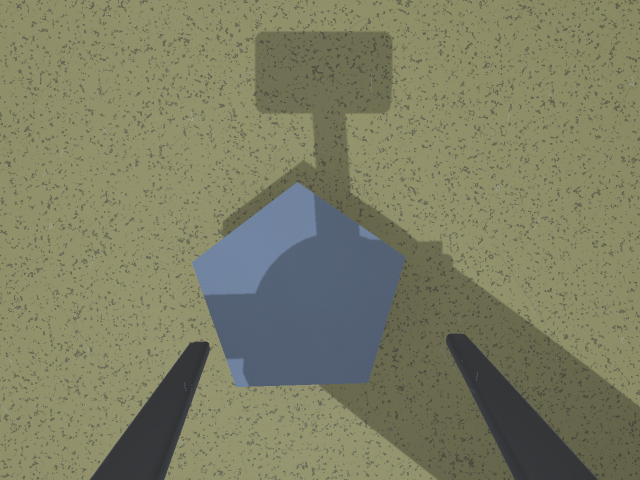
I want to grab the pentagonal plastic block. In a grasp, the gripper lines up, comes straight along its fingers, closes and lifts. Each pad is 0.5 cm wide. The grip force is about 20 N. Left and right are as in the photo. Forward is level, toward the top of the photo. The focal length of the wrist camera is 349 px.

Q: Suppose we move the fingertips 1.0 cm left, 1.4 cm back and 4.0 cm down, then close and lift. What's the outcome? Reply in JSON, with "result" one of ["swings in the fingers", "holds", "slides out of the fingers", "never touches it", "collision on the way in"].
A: {"result": "holds"}
